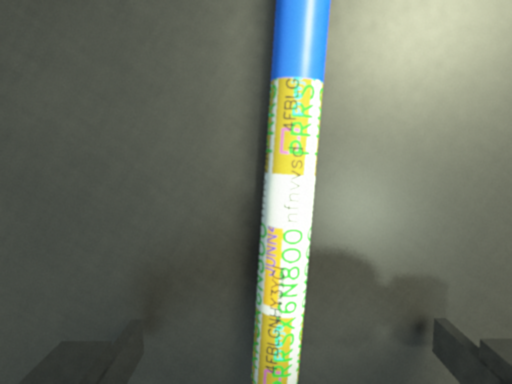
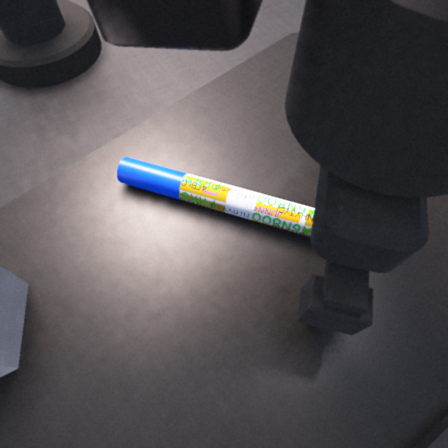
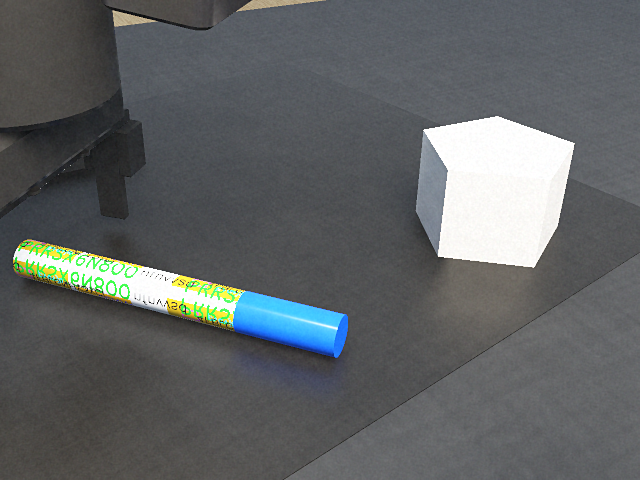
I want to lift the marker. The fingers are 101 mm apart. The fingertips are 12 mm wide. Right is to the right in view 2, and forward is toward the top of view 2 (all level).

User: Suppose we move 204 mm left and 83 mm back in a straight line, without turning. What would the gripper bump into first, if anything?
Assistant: The marker
